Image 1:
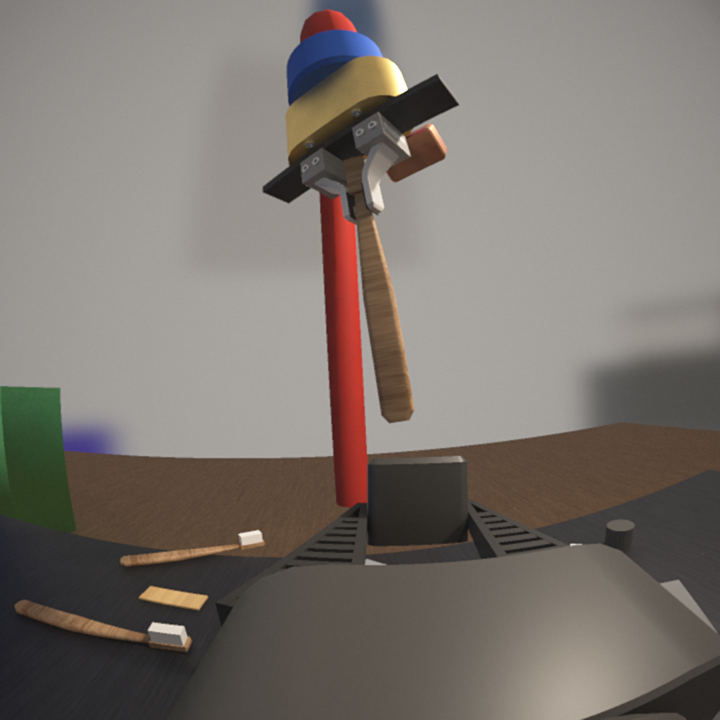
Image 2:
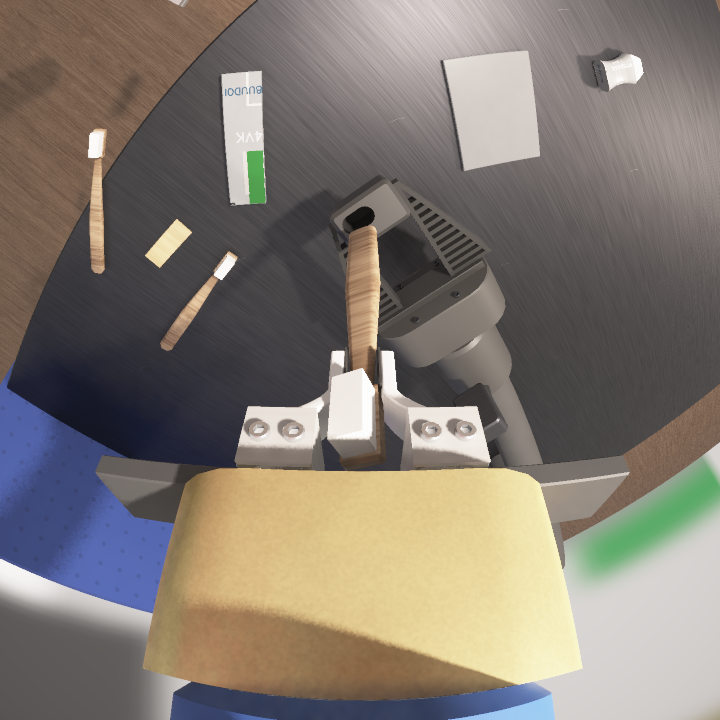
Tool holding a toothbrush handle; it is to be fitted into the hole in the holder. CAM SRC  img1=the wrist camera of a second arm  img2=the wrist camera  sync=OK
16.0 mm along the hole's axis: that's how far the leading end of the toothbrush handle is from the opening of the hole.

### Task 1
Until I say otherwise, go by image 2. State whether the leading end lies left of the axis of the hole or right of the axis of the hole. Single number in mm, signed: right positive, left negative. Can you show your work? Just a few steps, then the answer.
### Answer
Leading end at (362, 230), hole at (358, 220)
Gap along the axis ≈ 16.0 mm
Pushed straight in, it lands at (361, 224)
Its miss has a component of 3.0 px right
Scale that way ≈ 1.77 px/mm
Offset = 3.0 / 1.77 = 1.7 mm
Final answer: 1.7
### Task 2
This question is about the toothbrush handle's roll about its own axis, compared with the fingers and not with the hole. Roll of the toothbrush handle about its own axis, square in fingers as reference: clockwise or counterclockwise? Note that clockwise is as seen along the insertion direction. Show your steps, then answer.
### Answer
Across its leading end, its midline runs from (354, 233) to (370, 228)
Square in the fingers, that would run from (354, 230) to (371, 230)
So it's rolled about 23° counterclockwise
Final answer: counterclockwise
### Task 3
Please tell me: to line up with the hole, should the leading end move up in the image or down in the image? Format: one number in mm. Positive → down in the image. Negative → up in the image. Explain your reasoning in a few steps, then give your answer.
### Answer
Leading end at (362, 230), hole at (358, 220)
Gap along the axis ≈ 16.0 mm
Pushed straight in, it lands at (361, 224)
Its miss has a component of 4.6 px down in the image
Scale that way ≈ 1.7 px/mm
Offset = 4.6 / 1.7 = 2.7 mm
Final answer: -2.7
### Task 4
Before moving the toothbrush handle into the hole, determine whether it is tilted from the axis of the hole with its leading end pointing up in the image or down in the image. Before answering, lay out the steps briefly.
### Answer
Leading end at (362, 230)
50 mm back along its center line: (362, 277)
If it were straight, that would be at (367, 256)
The difference has a component of 21.3 px down in the image
At about 2.27 px/mm, that's 21.3 / 2.27 = 9.4 mm
Its rear end leans asin(9.4 / 50) = 11° that way, so its leading end points up in the image
Final answer: up
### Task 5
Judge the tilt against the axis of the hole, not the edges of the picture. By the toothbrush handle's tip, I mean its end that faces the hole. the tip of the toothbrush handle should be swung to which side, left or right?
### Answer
left
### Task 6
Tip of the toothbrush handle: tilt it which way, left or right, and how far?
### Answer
2° to the left
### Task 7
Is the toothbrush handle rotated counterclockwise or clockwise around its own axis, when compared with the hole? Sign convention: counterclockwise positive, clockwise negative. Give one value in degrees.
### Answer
-12
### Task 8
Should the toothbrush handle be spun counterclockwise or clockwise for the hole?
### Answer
Counterclockwise
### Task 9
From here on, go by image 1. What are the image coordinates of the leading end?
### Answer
(399, 421)
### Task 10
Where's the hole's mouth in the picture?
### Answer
(399, 458)
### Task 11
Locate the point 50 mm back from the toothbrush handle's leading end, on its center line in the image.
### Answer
(381, 312)
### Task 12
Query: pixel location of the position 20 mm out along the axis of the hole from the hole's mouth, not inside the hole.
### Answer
(399, 413)
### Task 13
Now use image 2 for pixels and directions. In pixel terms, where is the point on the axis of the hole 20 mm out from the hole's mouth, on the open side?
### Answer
(359, 227)
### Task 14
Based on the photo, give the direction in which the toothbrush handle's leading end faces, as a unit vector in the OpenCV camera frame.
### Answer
[0.00, -0.65, 0.76]
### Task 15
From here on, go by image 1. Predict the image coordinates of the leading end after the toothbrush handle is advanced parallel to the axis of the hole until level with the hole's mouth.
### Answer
(399, 458)
